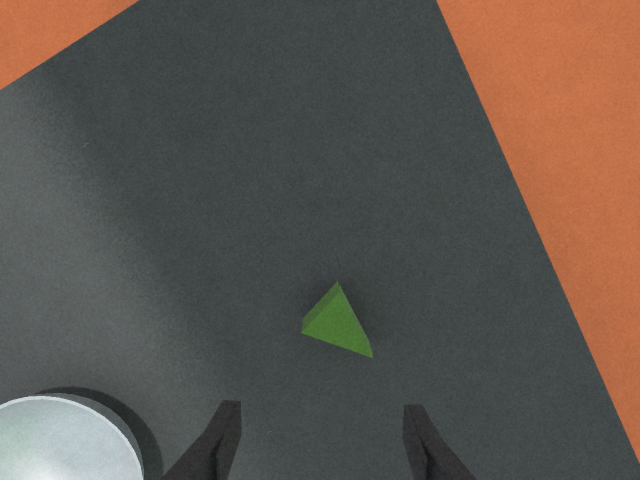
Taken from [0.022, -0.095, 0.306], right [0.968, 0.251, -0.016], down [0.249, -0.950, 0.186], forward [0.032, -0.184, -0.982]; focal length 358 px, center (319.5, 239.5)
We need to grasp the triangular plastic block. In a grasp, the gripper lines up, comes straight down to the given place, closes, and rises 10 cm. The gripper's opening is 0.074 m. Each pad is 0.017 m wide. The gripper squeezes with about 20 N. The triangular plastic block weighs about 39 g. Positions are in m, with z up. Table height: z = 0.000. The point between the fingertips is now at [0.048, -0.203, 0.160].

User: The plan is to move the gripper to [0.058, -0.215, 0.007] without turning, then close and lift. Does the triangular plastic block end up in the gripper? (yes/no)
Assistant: yes
